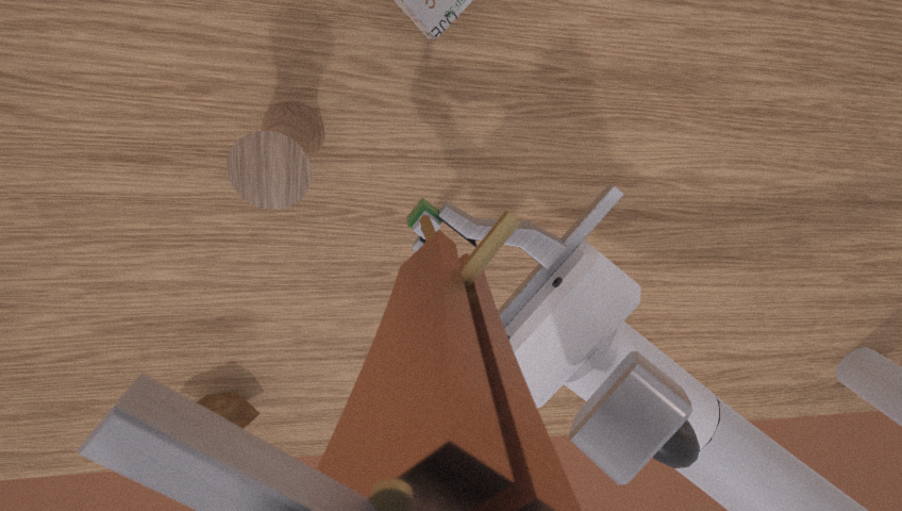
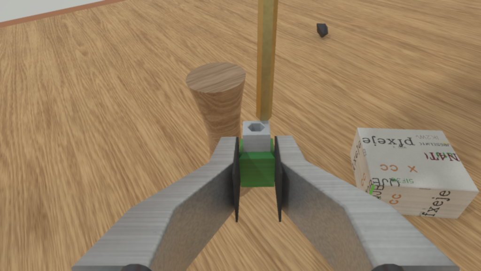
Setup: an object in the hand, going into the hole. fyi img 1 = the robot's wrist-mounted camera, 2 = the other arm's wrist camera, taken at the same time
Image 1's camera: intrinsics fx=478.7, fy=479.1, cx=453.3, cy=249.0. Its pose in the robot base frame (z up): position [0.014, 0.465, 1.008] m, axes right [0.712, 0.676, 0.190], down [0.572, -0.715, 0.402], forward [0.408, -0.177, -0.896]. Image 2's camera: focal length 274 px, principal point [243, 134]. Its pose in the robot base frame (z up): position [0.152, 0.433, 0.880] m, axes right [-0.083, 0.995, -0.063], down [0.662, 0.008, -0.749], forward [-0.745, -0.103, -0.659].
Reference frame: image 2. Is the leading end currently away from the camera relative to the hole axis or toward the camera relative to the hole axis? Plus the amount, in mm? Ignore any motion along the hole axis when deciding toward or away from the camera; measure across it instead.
3 mm away
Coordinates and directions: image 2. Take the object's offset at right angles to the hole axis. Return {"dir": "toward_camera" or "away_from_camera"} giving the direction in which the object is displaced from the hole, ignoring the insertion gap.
{"dir": "away_from_camera"}
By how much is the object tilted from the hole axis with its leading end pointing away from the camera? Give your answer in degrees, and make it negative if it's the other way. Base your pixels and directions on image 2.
1
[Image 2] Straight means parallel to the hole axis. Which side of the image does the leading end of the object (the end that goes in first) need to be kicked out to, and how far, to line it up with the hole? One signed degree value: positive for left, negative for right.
-2°
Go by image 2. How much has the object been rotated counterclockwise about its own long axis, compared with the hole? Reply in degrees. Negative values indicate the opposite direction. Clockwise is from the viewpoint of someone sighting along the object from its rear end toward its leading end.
1
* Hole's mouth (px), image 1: [427, 228]
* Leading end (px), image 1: [425, 220]
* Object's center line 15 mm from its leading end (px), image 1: [428, 230]
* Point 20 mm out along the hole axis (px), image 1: [430, 244]
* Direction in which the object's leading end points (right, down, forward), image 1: [-0.15, -0.32, 0.94]
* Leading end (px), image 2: [263, 117]
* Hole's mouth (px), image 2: [256, 126]
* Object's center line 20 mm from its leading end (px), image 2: [265, 59]
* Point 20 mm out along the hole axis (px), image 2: [255, 68]
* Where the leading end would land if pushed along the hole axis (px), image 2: [263, 121]
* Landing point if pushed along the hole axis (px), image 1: [424, 219]
